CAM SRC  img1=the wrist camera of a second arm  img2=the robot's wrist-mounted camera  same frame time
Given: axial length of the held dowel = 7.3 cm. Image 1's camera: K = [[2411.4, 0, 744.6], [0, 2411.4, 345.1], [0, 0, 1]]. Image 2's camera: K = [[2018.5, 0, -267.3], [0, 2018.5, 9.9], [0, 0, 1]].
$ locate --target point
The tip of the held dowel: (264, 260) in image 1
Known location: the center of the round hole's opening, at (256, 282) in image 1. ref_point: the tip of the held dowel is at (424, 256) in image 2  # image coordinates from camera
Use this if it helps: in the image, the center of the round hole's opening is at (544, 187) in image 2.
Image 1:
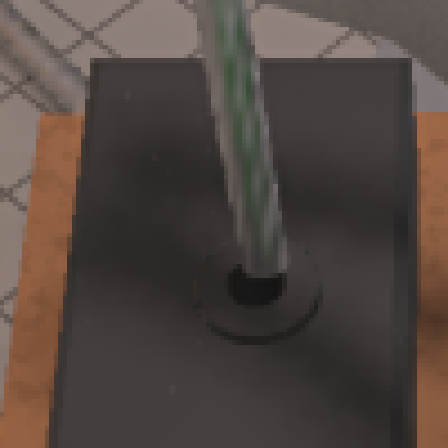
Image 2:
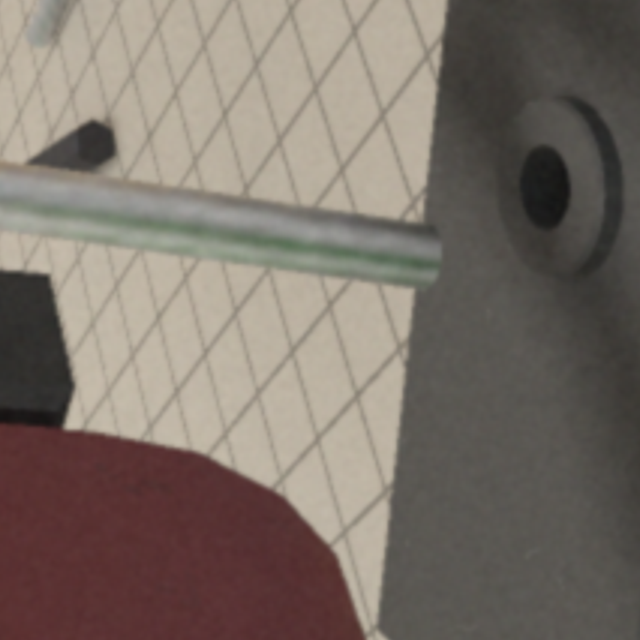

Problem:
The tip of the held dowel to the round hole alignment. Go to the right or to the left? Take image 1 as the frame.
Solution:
left
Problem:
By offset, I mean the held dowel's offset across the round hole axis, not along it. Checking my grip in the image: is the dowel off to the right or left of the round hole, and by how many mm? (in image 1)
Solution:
Right, 1 mm
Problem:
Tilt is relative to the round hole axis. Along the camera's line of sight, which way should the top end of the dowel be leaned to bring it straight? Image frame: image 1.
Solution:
Toward the camera
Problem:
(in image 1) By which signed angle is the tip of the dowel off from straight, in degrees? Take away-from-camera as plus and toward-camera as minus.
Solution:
-8°
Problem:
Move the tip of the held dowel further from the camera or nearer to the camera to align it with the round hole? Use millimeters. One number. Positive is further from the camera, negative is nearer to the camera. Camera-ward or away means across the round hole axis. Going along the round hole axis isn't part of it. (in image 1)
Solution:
+6
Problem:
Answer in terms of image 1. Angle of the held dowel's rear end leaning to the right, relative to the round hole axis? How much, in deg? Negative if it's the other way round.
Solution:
0
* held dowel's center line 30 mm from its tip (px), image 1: (231, 70)
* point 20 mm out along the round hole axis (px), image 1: (239, 182)
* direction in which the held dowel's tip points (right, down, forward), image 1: [-0.03, 0.66, 0.75]
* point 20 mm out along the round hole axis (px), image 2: (327, 186)
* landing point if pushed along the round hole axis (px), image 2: (553, 256)
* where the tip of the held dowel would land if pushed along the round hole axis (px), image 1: (274, 318)
